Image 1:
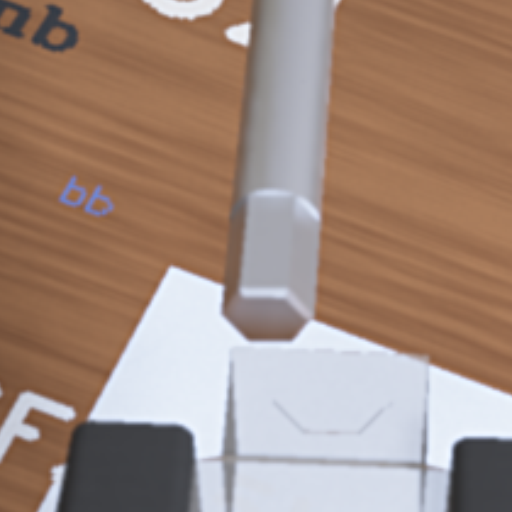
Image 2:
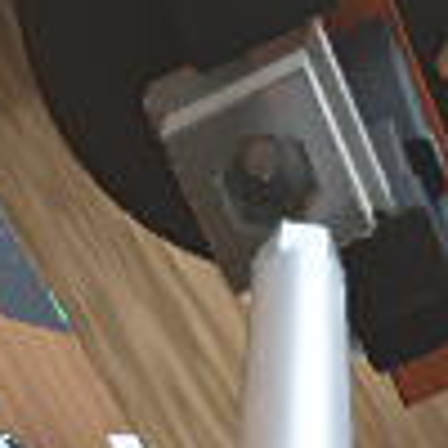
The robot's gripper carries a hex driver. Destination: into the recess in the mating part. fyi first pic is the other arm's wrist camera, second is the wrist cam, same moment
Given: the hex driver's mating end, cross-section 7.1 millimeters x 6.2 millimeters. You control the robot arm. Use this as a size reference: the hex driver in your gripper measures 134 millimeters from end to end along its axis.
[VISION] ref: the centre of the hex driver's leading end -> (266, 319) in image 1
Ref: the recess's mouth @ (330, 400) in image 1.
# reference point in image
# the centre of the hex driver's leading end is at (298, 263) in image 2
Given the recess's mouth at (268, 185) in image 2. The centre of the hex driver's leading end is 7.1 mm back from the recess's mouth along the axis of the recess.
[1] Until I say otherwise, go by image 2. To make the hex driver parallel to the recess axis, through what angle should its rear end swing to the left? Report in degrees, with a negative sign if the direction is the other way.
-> -1
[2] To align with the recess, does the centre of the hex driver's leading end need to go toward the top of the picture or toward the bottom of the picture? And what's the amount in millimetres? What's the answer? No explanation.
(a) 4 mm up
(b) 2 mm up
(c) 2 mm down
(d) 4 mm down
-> a
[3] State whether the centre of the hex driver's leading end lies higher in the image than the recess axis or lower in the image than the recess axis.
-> lower
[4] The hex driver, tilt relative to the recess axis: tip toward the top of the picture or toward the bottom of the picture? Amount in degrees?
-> 0°
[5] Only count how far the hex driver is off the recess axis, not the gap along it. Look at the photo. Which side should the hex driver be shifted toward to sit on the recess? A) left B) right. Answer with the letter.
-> A
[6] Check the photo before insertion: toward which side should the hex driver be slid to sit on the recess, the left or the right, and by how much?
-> The left, 2 mm
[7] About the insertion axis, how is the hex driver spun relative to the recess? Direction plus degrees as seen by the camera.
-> CW 3°
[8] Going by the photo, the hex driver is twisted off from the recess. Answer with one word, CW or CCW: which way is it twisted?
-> CW
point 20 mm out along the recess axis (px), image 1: (341, 200)
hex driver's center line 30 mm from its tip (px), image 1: (289, 48)
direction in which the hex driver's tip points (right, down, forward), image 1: [0.02, 0.82, -0.57]
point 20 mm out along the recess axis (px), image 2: (266, 241)
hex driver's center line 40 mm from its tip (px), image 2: (294, 415)
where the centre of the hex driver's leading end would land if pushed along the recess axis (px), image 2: (298, 243)
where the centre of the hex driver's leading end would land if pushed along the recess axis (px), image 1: (260, 395)
